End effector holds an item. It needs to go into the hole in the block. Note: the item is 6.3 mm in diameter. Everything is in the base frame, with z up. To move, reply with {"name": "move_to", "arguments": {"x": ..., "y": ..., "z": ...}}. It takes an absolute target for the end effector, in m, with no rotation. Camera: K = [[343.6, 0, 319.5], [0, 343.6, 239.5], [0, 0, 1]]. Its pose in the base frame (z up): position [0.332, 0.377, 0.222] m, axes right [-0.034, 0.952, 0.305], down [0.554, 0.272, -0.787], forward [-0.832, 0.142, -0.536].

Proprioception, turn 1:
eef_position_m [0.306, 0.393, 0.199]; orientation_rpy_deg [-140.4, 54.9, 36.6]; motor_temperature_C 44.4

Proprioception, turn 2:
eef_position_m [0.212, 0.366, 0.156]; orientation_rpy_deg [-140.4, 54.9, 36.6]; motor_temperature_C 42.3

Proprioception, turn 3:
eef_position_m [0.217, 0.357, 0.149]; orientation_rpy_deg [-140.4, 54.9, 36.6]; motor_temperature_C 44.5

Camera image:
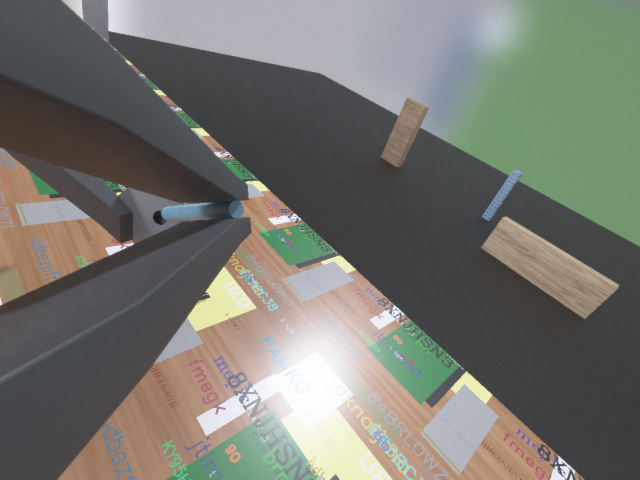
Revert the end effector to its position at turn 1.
{"name": "move_to", "arguments": {"x": 0.306, "y": 0.393, "z": 0.199}}
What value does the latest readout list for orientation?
[-140.4, 54.9, 36.6]
